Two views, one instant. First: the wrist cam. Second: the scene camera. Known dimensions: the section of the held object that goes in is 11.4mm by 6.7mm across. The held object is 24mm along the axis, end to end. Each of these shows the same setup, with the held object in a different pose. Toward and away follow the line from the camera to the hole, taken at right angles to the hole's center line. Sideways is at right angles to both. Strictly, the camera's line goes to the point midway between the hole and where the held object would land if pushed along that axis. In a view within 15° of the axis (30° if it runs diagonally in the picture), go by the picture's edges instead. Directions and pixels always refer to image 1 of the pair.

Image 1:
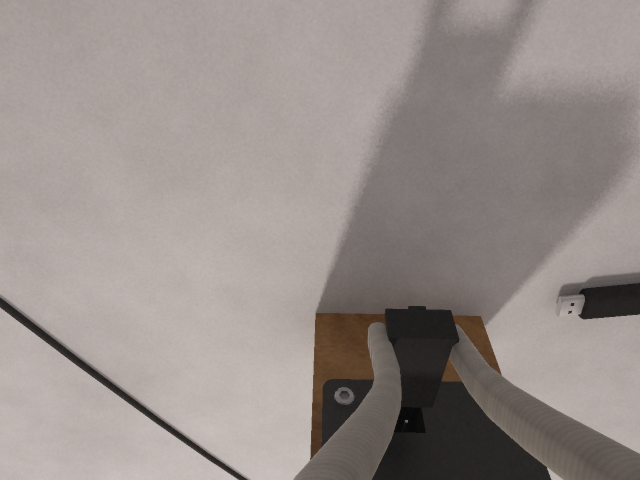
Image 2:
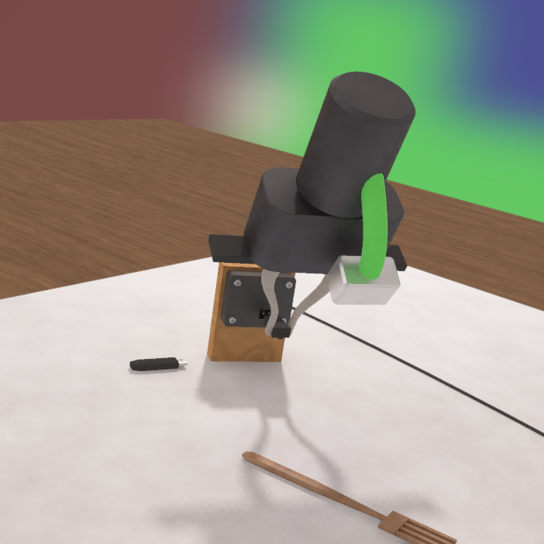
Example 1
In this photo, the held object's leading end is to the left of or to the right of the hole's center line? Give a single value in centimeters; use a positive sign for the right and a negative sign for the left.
0.00
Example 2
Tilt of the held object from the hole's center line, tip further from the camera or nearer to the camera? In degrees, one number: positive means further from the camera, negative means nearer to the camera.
0
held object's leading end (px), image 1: (404, 394)
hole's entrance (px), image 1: (398, 417)
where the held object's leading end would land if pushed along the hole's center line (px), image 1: (398, 417)
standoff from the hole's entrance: 1.05 cm

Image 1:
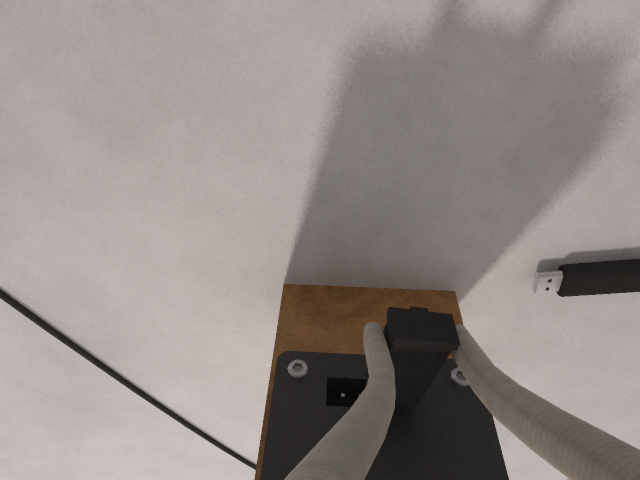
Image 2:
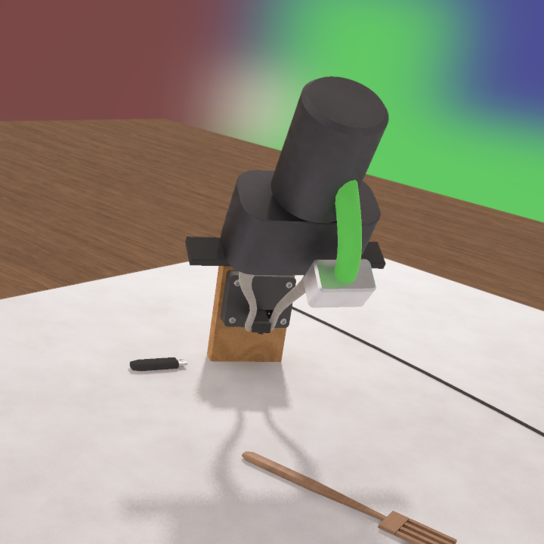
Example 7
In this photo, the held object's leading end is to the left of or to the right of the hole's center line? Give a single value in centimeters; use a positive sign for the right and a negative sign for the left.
0.85
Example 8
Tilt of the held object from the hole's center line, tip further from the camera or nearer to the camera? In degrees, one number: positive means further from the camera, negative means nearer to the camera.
-3
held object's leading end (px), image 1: (390, 391)
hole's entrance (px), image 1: (352, 392)
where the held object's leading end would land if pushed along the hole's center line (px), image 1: (389, 396)
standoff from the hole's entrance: 0.23 cm

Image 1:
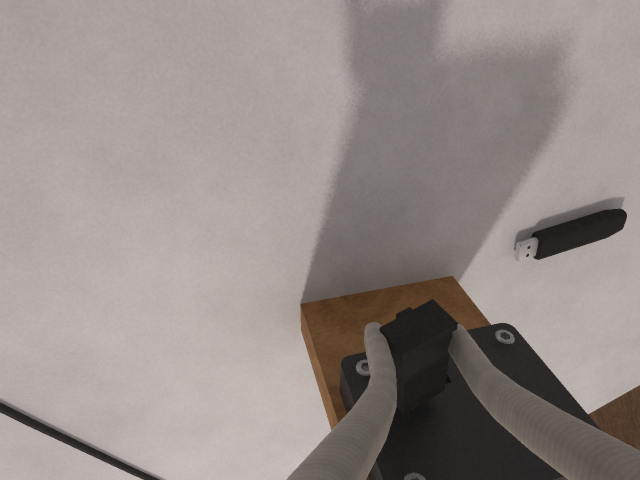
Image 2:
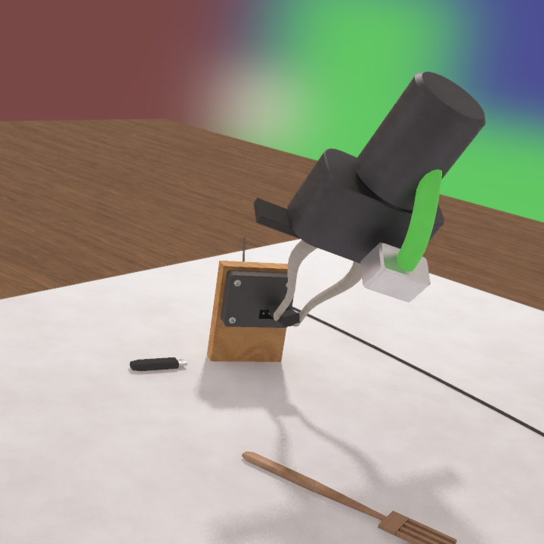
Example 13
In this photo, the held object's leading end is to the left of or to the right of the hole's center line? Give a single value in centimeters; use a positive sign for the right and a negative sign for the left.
-0.09
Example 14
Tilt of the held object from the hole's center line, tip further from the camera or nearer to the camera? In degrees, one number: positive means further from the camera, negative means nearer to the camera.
7
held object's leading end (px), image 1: (414, 391)
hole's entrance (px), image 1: (422, 375)
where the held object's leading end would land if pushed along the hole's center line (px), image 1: (413, 399)
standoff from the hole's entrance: 0.31 cm
